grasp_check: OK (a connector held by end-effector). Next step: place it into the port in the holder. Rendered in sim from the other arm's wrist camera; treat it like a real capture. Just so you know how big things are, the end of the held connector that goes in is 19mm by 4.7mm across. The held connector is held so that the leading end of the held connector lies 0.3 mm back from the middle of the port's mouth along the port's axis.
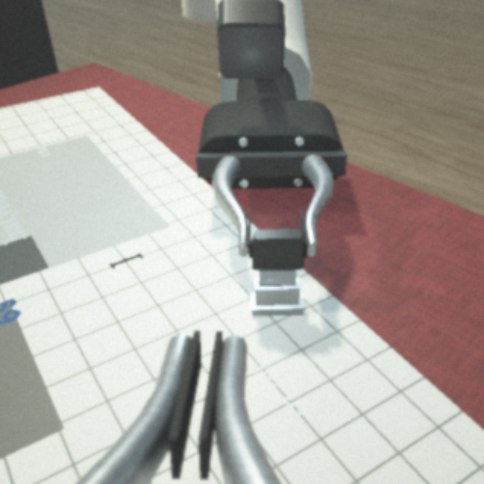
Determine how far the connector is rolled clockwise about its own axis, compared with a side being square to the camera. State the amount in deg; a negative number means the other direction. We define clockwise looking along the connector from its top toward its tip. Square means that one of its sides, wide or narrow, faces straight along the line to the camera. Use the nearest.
-3

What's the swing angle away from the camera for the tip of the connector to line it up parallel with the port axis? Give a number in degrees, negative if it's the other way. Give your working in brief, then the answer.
Tip at [277, 282]
20 mm back along its center line: [277, 250]
If it were straight, that would be at [277, 251]
The difference has a component of 0.9 px farther from the camera
At about 1.24 px/mm, that's 0.9 / 1.24 = 0.7 mm
Its top leans asin(0.7 / 20) = 2° that way, so its tip points closer to the camera
Answer: 2

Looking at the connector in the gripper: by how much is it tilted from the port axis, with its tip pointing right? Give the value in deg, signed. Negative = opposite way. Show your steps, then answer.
Tip at [277, 282]
20 mm back along its center line: [277, 250]
If it were straight, that would be at [277, 251]
The difference has a component of 0.0 px right
At about 2.06 px/mm, that's 0.0 / 2.06 = 0.0 mm
Its top leans asin(0.0 / 20) = 0° that way
Answer: 0

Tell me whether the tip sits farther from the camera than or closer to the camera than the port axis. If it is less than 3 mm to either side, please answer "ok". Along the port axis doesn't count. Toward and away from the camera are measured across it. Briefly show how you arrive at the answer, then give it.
Tip at [277, 282], port at [277, 283]
Gap along the axis ≈ 0.3 mm
Pushed straight in, it lands at [277, 283]
Its miss has a component of 0.1 px farther from the camera
Scale that way ≈ 1.28 px/mm
Offset = 0.1 / 1.28 = 0.1 mm
Answer: ok

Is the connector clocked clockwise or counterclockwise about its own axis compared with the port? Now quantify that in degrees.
0 deg

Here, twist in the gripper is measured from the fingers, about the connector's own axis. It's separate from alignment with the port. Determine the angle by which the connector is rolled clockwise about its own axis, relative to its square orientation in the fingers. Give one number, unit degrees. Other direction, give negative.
0

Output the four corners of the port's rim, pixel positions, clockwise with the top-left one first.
[258, 280], [295, 279], [296, 286], [258, 286]

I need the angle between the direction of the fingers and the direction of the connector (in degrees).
90 deg

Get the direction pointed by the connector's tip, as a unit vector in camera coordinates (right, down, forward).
[0.00, 0.80, 0.60]

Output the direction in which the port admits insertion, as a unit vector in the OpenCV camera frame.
[0.01, 0.78, 0.63]

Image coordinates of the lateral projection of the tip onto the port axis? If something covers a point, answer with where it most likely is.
[277, 282]
